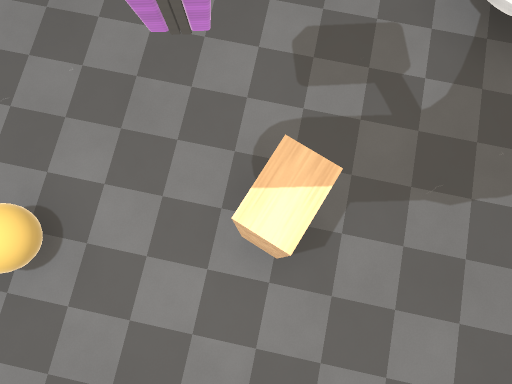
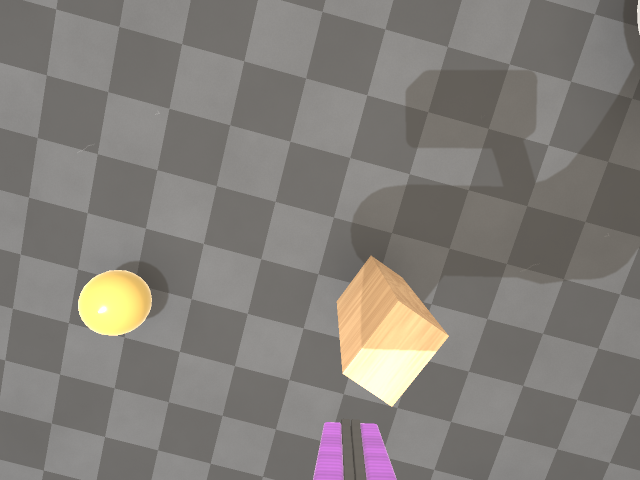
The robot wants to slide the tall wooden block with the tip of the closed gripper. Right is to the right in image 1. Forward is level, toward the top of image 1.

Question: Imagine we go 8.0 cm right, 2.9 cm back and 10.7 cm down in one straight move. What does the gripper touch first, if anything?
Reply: Nothing
